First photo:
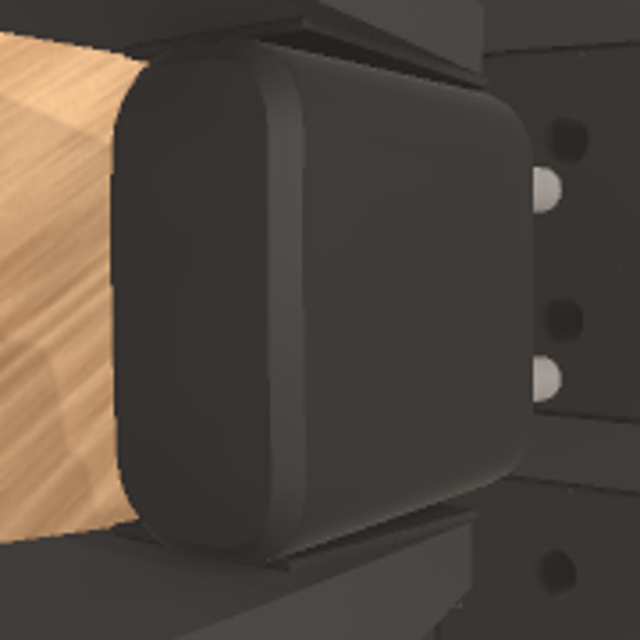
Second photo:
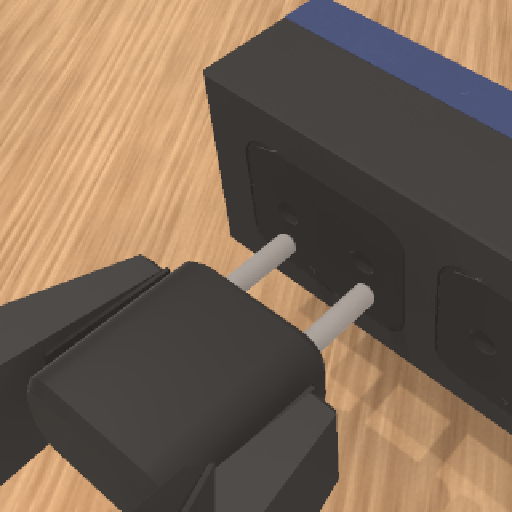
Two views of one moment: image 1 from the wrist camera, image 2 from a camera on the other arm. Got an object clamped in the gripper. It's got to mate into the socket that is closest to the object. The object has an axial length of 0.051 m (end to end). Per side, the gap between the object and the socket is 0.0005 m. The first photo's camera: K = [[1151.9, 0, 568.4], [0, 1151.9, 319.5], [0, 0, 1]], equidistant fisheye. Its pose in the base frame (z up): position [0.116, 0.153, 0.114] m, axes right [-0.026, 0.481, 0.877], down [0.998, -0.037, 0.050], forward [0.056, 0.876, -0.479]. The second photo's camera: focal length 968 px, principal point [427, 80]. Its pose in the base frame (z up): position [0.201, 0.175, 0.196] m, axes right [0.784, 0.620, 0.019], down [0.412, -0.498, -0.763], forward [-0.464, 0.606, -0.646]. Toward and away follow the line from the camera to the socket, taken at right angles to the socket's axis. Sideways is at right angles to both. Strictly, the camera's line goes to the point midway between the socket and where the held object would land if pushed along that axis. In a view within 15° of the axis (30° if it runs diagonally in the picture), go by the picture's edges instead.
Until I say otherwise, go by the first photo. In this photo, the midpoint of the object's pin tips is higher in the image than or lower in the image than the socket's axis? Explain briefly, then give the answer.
Tip at [543, 284], socket at [563, 230]
Gap along the axis ≈ 5.0 mm
Pushed straight in, it lands at [567, 283]
Its miss has a component of 53.0 px down in the image
Scale that way ≈ 9.52 px/mm
Offset = 53.0 / 9.52 = 5.6 mm
Answer: Lower
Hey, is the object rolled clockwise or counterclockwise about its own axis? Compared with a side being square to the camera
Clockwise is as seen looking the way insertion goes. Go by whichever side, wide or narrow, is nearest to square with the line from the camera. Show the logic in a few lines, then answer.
Across its tip, its midline runs from [543, 398] to [543, 169]
Square to the camera, that would run from [549, 398] to [537, 170]
So it's rolled about 4° clockwise
Answer: Clockwise
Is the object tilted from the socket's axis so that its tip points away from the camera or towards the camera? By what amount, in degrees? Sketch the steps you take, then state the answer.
If it were straight, the object would be seen about 30° from end-on
It's seen about 27° from end-on
Its tail end leans 30 - 27 = 3° towards the camera, so its tip points away from the camera
Answer: Away, 3°
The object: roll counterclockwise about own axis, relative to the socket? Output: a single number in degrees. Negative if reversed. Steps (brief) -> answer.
Across its tip, its midline runs from [543, 398] to [543, 169]
Matched to the socket, that would run from [541, 397] to [545, 169]
So it's rolled about 1° counterclockwise
Answer: 1
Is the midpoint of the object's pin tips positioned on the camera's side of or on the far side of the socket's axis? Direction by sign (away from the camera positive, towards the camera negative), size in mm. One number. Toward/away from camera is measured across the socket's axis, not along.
-0.6
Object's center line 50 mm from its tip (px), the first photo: [196, 304]
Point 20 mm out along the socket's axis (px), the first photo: [455, 223]
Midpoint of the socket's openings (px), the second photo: [323, 236]
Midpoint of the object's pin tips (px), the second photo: [327, 266]
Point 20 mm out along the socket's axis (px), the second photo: [245, 304]
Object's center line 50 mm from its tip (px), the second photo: [99, 461]
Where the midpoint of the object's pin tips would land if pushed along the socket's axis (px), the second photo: [345, 249]
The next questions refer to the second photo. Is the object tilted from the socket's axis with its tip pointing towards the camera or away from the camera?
Away
